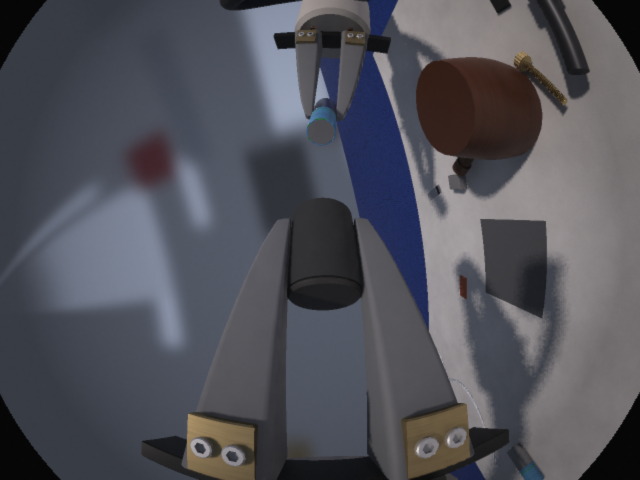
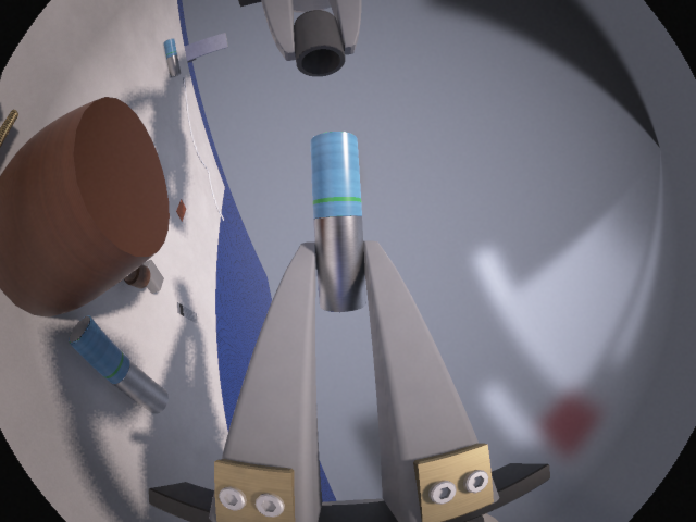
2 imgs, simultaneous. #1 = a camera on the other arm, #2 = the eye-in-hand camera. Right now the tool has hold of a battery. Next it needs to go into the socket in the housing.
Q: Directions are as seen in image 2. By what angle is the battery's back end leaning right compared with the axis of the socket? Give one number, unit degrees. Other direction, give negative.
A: -5

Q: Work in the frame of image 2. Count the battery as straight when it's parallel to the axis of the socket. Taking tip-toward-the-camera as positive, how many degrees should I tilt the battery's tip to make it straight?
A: -4 degrees

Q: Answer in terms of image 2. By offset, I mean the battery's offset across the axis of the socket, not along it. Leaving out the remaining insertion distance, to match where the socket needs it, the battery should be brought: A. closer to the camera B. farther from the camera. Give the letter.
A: B

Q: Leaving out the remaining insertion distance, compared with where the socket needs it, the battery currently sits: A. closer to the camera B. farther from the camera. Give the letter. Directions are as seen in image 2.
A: A
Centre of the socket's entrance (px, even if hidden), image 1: [322, 219]
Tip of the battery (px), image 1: [321, 132]
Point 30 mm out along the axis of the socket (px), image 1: [320, 179]
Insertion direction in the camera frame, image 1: [0.02, 0.77, -0.64]
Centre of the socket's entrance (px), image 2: [320, 62]
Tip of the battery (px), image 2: [333, 139]
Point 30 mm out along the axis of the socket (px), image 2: [327, 103]
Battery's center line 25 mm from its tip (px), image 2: [336, 201]
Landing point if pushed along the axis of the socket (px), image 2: [319, 43]
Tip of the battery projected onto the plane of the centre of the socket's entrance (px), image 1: [324, 194]
